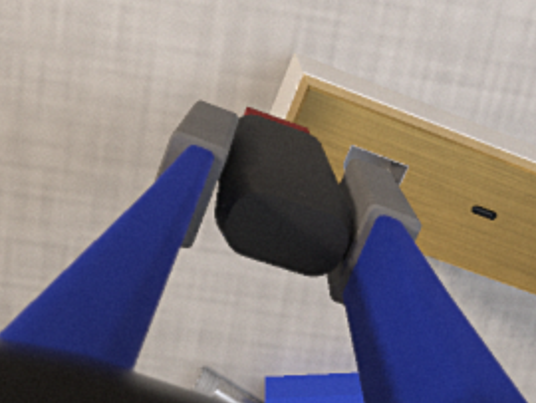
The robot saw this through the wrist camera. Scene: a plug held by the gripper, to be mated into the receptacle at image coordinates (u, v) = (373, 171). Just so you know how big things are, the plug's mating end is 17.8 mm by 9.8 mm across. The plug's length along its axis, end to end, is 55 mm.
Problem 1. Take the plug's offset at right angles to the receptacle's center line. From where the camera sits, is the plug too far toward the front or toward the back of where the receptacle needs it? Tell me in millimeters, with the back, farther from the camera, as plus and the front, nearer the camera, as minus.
-24.6 mm
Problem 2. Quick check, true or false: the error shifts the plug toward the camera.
True
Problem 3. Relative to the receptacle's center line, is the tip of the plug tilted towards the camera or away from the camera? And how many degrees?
2° towards
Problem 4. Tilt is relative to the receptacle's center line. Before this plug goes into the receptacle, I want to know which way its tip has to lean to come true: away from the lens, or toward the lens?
Away from the lens
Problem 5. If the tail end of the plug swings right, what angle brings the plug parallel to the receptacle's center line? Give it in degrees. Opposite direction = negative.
-2
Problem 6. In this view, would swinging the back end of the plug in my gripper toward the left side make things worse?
No
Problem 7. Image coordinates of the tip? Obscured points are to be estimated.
[271, 133]
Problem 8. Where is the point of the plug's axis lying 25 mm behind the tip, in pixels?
[276, 167]
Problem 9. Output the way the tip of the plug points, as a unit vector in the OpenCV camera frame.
[-0.07, -0.20, 0.98]
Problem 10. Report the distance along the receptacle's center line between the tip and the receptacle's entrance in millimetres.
10.2 mm
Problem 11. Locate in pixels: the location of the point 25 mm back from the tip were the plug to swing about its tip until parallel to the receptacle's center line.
[272, 165]
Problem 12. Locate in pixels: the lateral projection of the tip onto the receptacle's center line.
[380, 184]
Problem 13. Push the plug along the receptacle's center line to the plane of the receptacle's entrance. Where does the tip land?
[270, 122]
